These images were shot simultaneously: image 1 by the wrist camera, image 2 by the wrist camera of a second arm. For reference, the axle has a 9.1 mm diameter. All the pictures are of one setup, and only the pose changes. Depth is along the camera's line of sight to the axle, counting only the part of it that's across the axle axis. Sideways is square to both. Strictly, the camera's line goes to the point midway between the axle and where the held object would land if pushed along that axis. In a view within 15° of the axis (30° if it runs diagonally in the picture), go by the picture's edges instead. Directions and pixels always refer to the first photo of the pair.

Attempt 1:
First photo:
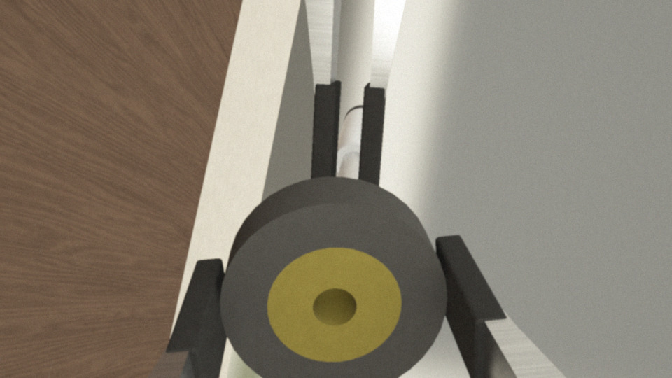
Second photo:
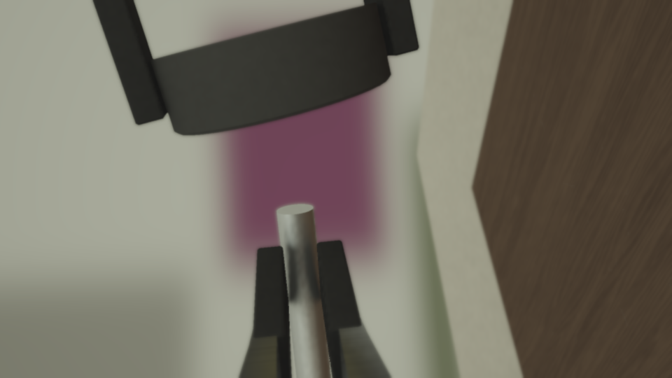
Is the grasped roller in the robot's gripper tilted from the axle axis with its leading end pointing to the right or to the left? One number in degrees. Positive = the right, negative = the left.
-9

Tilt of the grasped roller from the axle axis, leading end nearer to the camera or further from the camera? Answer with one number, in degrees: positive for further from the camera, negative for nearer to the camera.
3

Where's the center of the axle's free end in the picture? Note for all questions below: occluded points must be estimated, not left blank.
(341, 225)

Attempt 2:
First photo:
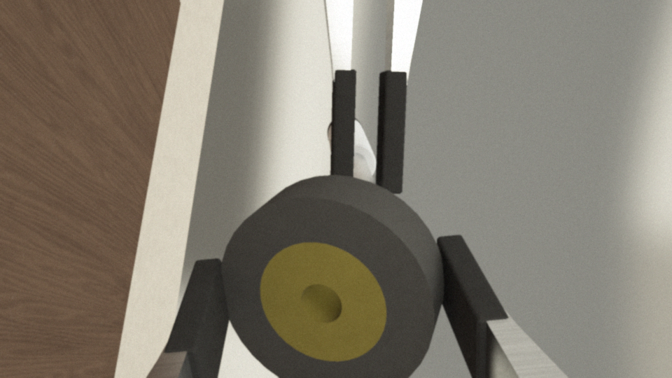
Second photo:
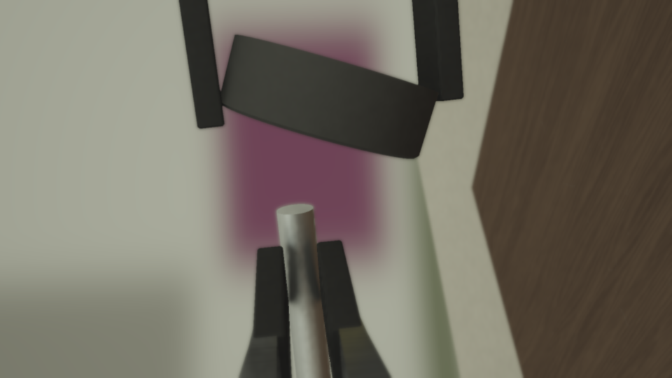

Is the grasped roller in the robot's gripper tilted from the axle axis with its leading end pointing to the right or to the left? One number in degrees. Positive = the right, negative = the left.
21

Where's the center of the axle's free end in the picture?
(369, 216)

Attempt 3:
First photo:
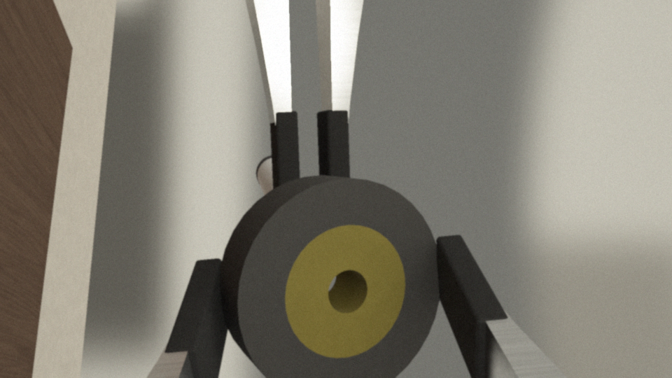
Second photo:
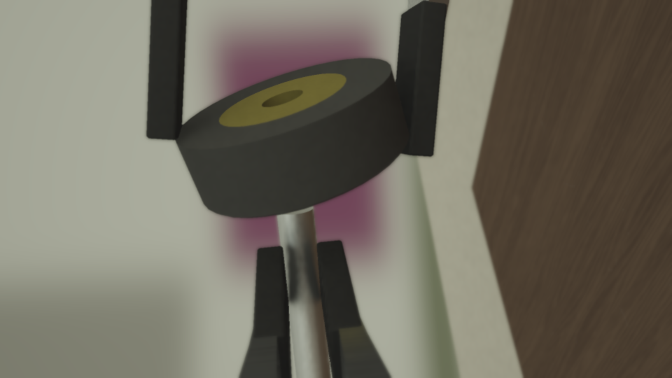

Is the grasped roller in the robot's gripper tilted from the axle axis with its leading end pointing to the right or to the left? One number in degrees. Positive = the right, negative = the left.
-16

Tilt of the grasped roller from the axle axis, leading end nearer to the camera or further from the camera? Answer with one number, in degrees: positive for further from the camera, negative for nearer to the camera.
3

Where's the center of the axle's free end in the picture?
(323, 258)

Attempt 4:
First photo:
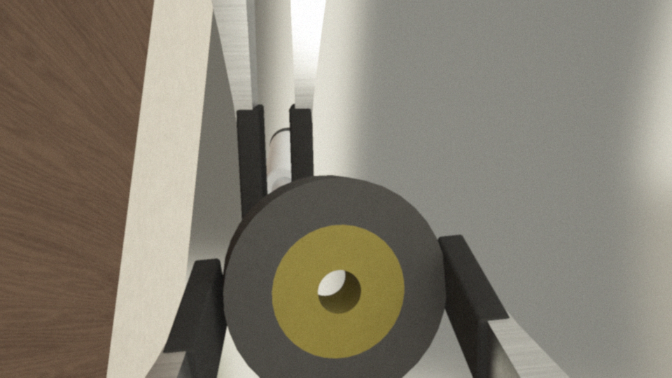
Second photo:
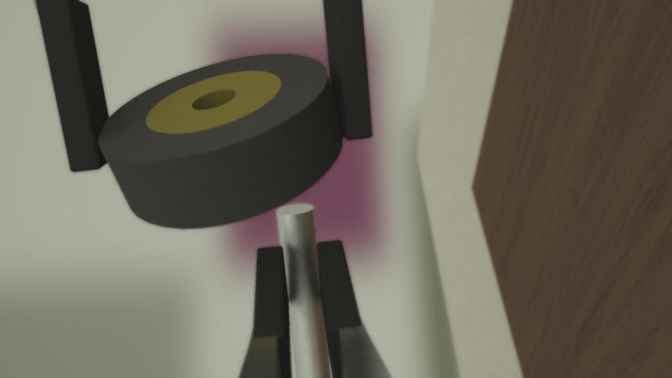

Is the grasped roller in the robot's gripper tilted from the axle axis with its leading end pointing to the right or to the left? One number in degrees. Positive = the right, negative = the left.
-8

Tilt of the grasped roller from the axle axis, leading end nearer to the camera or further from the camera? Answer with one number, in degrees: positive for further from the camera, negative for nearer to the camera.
18

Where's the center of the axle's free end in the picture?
(279, 258)
